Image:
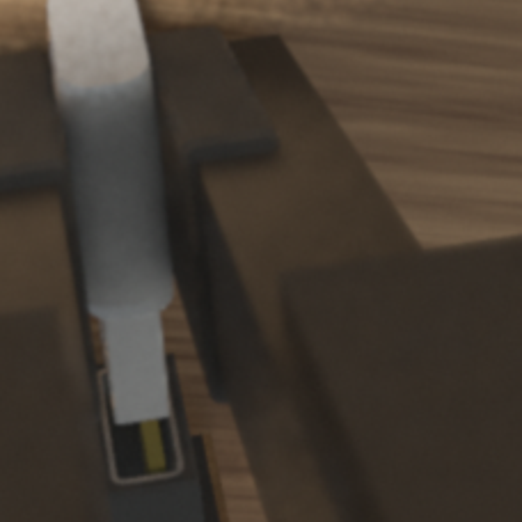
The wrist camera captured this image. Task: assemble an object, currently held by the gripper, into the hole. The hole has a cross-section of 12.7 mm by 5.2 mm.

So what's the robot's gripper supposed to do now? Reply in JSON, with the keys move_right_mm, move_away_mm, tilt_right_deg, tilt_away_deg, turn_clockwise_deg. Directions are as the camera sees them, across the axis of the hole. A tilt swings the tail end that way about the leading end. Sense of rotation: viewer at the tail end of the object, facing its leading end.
{"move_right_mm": -0.1, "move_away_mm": 0.2, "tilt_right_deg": 0, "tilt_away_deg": 0, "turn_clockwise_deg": 0}

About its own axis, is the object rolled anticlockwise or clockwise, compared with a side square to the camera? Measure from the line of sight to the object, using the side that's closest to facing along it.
Anticlockwise

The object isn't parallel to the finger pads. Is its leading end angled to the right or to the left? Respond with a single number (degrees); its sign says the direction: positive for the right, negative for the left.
0

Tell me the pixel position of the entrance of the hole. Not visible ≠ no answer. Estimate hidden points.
(138, 420)

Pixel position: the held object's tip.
(134, 370)

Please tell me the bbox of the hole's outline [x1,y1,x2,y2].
[100, 363, 179, 481]

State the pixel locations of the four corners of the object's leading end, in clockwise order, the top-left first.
(99, 325), (151, 317), (170, 418), (115, 426)

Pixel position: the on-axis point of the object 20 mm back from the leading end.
(113, 183)

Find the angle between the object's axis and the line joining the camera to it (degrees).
46

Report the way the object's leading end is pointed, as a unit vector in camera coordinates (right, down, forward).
[0.06, 0.83, 0.55]

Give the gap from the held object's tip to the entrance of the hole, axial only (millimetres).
6.1

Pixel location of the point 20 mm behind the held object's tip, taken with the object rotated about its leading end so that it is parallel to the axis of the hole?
(112, 183)

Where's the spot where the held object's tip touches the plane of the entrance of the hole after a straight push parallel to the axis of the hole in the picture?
(139, 422)

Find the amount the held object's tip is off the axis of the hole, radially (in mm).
0.2
